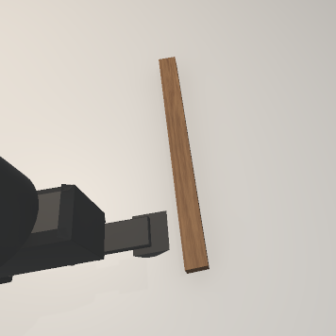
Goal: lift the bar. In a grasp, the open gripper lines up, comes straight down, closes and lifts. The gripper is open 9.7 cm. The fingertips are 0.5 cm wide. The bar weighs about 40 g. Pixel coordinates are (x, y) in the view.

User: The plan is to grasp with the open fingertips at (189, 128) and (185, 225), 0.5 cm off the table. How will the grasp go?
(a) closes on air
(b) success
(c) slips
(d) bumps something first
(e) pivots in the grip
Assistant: d
